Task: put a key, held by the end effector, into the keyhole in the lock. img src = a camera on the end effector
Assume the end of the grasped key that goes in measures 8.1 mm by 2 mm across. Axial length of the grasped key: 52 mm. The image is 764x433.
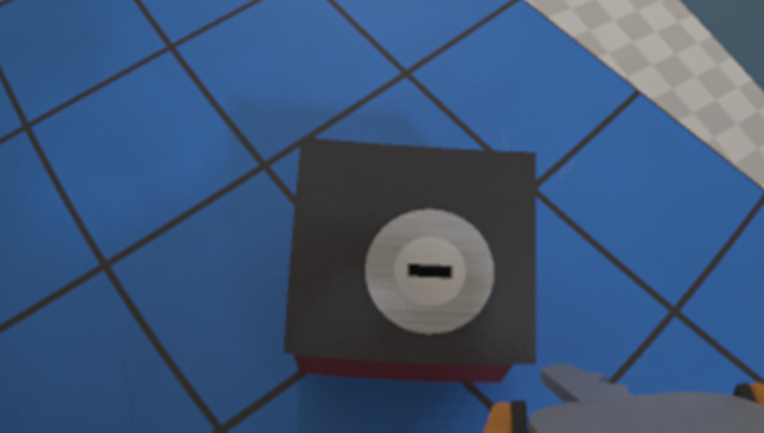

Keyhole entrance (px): [430, 271]
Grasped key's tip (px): [561, 370]
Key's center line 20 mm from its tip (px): [600, 397]
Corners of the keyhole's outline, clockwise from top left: [408, 263], [452, 265], [452, 278], [407, 276]
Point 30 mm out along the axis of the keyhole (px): [444, 256]

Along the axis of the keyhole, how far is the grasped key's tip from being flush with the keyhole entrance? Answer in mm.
Hard to tell when looking along the axis: roughly 23 to 39 mm. A side view would help.
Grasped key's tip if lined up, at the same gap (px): [446, 254]
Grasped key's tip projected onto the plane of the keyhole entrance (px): [520, 362]

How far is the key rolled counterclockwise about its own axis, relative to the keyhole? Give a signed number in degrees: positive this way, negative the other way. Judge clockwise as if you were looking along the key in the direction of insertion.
2

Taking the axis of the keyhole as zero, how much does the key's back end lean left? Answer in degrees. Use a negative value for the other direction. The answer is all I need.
0

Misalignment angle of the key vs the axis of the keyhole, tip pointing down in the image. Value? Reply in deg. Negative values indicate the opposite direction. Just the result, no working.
-8

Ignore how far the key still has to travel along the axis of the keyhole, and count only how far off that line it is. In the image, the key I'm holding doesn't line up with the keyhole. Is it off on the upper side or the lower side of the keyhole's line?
lower

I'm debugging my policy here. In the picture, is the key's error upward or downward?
Downward
